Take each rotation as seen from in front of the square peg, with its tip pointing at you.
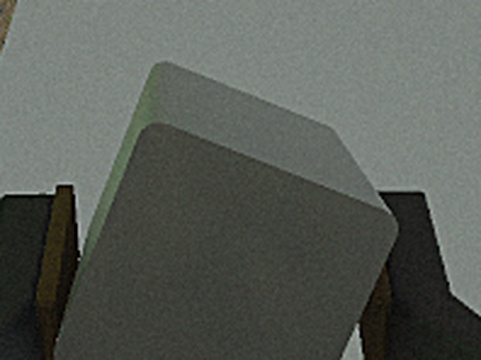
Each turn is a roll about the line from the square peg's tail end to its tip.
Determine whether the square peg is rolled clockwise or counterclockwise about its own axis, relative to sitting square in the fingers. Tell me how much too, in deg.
23 deg counterclockwise
